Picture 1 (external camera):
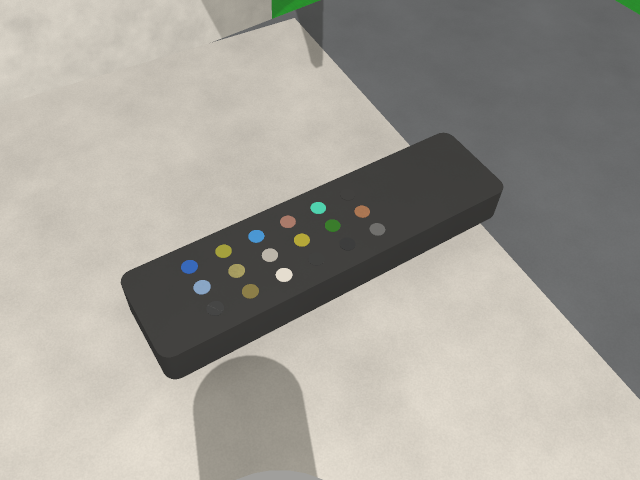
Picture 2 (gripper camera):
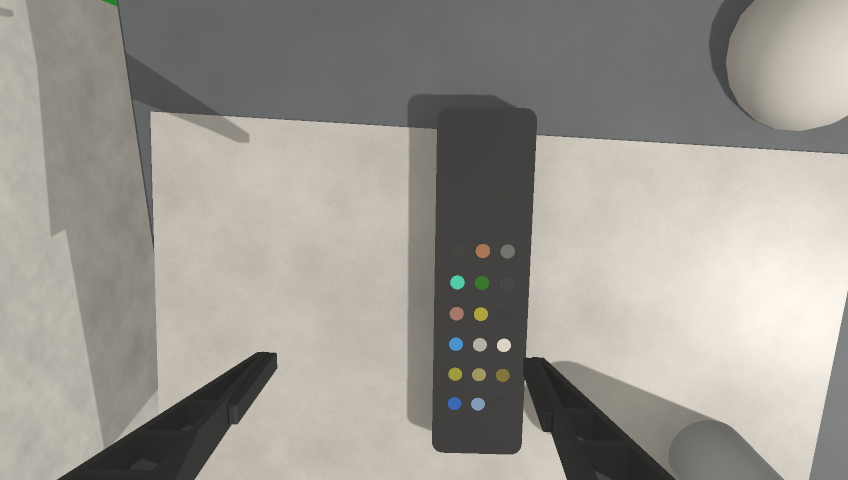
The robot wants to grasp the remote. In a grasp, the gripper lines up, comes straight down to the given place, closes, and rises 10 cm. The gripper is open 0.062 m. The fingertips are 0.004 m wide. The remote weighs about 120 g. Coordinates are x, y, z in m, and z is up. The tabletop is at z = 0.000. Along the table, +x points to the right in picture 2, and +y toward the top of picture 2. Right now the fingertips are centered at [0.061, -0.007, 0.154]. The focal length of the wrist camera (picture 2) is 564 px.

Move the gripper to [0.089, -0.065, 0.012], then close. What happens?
It's held firmly, and lifts cleanly.

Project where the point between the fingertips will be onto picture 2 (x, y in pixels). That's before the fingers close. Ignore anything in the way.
[474, 360]

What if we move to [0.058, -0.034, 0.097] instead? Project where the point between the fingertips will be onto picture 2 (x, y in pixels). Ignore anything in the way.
[403, 369]

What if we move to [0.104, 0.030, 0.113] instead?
[545, 200]

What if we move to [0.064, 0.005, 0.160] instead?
[409, 325]

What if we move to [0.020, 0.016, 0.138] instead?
[252, 258]
